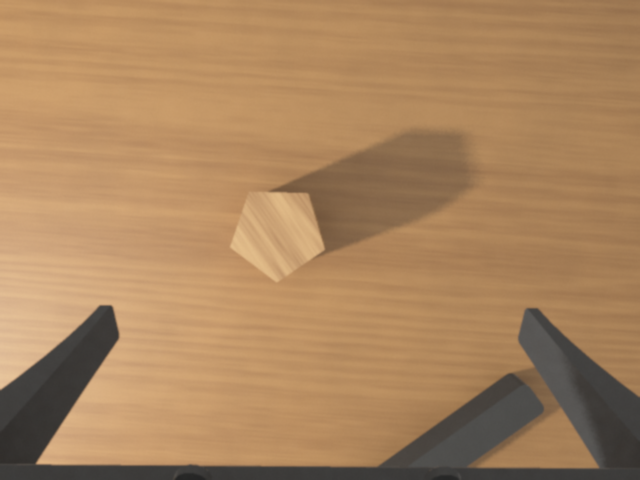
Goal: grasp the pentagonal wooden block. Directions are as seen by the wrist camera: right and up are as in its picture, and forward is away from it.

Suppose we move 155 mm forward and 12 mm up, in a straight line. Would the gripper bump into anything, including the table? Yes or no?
Yes

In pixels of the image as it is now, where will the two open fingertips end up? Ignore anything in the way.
[235, 253] and [403, 255]

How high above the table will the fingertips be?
-15 mm
